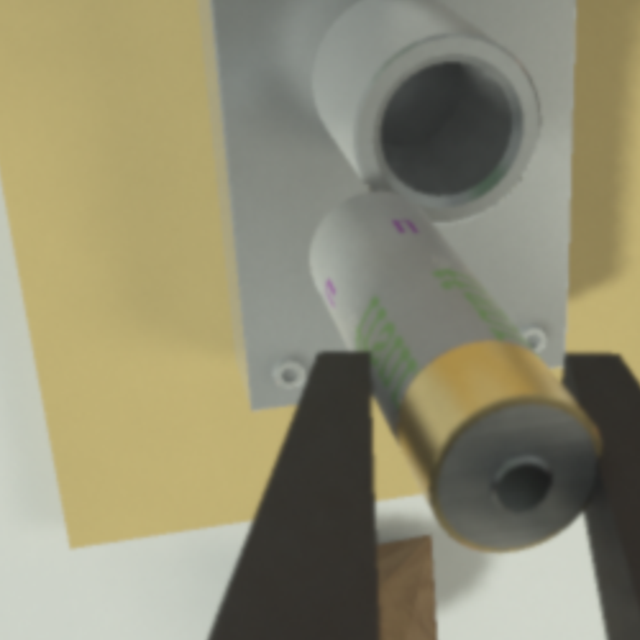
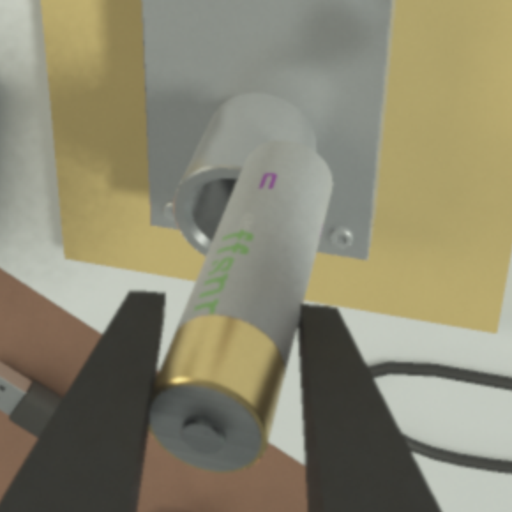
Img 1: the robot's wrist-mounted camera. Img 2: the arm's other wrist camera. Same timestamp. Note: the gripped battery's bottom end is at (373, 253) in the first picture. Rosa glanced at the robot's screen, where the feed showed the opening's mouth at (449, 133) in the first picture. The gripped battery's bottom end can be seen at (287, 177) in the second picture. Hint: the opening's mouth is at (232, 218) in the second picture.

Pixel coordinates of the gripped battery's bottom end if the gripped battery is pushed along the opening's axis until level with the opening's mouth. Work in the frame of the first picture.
(368, 245)

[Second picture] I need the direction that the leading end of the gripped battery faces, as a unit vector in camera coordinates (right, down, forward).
[0.26, -0.43, 0.87]

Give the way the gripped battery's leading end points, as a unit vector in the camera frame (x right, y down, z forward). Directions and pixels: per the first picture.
[-0.22, -0.47, 0.86]

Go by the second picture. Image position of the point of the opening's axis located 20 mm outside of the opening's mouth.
(201, 299)

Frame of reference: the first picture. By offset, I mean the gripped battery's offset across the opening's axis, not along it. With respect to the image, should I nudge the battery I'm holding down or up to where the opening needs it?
up

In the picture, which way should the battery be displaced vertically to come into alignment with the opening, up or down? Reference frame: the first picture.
Up

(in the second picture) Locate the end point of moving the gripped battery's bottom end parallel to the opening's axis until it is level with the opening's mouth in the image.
(290, 168)

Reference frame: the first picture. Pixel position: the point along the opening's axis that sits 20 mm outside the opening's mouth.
(504, 190)

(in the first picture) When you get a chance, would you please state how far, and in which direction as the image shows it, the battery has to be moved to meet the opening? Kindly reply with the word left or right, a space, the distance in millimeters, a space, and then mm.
right 8.9 mm

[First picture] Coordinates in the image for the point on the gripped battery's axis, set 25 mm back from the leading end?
(433, 346)
